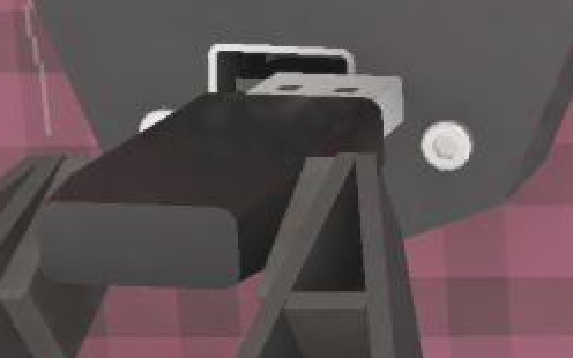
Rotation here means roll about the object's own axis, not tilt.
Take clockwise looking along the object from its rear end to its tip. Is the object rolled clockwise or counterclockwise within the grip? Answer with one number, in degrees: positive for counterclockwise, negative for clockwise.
-2
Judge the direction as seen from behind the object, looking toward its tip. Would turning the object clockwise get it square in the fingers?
No
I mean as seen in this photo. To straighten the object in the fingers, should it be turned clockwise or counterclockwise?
Counterclockwise
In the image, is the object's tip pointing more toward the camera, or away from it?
Away
